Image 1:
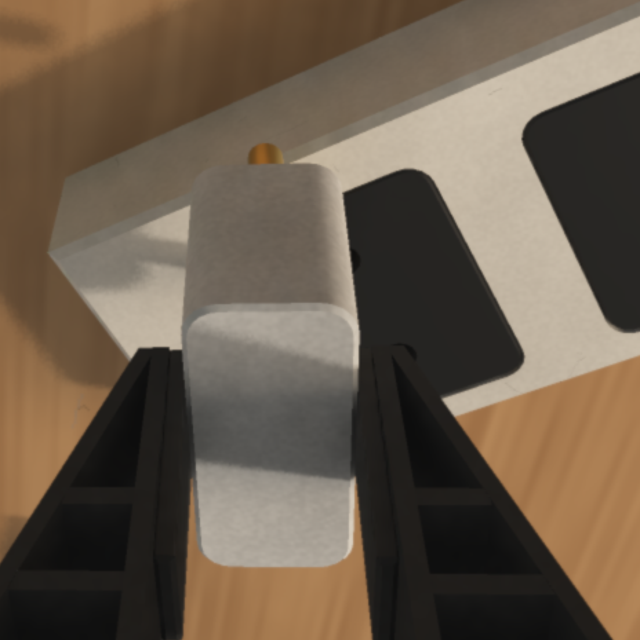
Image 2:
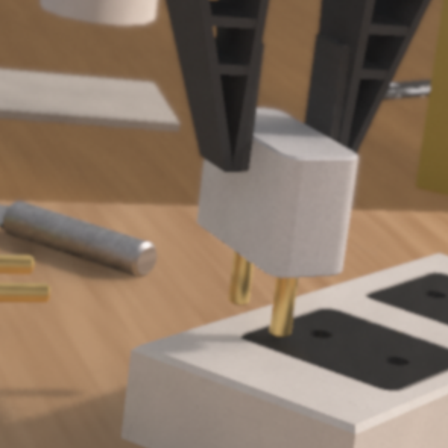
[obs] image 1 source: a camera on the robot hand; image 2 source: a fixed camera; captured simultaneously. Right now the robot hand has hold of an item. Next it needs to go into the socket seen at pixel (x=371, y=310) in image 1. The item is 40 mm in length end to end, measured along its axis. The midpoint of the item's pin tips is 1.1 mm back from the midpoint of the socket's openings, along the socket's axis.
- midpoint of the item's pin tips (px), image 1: (266, 217)
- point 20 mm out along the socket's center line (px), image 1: (385, 417)
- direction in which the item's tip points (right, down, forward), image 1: [0.06, -0.53, 0.85]
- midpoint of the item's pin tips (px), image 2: (258, 318)
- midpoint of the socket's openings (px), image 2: (358, 347)
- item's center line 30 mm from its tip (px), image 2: (276, 178)
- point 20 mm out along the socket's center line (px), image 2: (371, 254)
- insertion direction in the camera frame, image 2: [-0.18, 0.95, 0.25]
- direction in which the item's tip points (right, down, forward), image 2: [-0.18, 0.95, 0.25]
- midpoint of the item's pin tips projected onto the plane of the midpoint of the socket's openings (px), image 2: (258, 322)
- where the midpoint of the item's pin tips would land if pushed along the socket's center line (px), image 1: (266, 212)
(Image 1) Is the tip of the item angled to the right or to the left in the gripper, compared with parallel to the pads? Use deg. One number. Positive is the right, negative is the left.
0
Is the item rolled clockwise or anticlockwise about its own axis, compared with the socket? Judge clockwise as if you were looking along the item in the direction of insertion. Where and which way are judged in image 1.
clockwise
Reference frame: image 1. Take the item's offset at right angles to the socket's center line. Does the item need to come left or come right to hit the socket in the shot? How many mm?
Right, 12.7 mm
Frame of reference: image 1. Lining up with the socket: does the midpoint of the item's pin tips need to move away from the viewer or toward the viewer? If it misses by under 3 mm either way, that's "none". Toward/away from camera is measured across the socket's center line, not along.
away
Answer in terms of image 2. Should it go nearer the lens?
Yes
